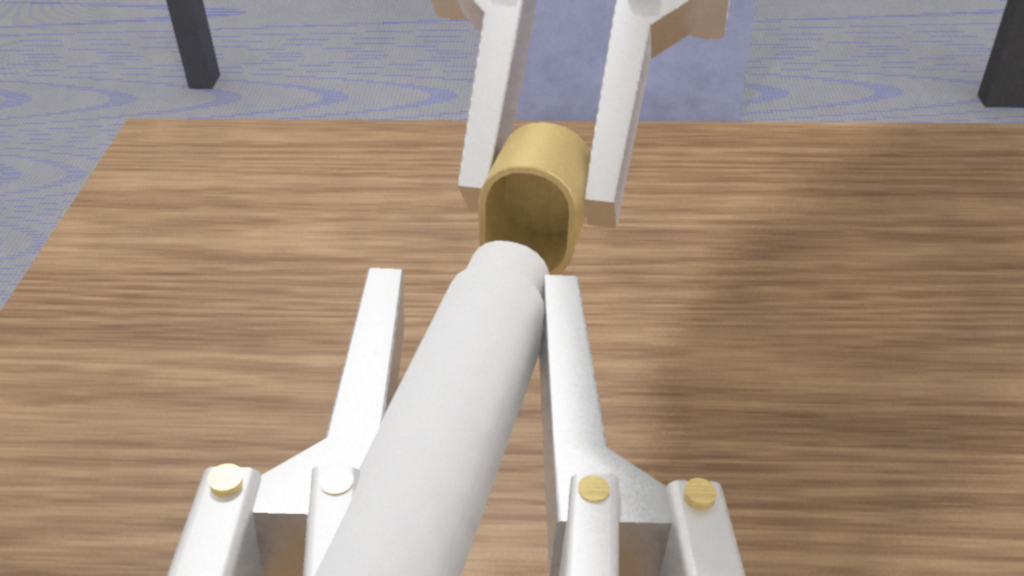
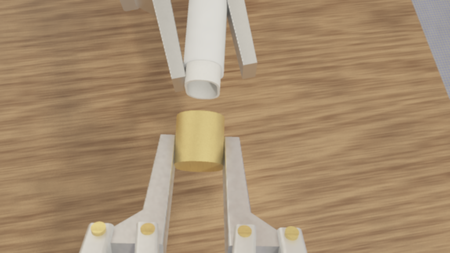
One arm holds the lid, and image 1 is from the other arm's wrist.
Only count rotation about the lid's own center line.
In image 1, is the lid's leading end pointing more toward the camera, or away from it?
toward
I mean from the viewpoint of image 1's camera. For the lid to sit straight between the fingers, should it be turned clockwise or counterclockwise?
counterclockwise
